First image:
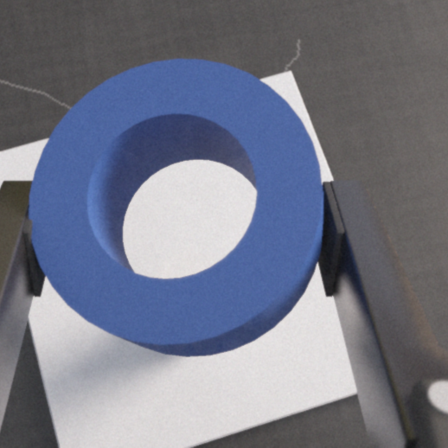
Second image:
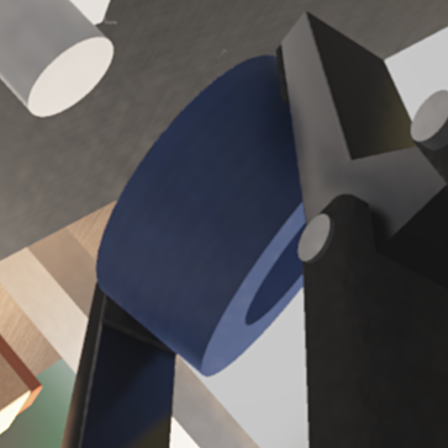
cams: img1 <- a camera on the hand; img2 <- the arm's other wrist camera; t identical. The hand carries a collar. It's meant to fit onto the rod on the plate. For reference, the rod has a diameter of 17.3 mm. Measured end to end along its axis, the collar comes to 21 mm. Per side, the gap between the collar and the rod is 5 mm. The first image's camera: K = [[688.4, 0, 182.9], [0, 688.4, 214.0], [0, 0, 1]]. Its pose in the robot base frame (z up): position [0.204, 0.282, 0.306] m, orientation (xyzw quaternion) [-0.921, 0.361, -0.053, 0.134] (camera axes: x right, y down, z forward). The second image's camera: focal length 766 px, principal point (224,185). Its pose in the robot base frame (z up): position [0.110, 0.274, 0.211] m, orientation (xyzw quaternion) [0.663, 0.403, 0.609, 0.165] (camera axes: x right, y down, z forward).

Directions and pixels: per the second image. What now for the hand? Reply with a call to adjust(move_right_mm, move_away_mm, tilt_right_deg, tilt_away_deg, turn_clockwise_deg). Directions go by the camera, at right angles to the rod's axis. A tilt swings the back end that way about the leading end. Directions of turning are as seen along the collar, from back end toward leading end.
adjust(-3.7, -6.0, -9, 6, 0)
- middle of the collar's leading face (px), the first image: (193,228)
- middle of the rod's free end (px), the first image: (191,290)
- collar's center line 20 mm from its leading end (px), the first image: (171,195)
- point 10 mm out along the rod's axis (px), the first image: (191,281)
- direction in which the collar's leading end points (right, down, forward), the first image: [0.19, 0.28, 0.94]
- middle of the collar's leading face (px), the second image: (197,178)
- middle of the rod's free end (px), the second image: (71,77)
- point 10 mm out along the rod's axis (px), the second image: (111,120)
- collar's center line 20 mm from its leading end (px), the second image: (294,251)
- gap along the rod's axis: 25.3 mm
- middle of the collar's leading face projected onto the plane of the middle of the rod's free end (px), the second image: (98,74)
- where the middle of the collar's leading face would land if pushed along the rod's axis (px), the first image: (191,258)
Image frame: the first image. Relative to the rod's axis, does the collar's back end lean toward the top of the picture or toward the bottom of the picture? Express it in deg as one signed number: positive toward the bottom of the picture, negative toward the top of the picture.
0
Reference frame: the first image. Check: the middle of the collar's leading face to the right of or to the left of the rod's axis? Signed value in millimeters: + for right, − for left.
0.2
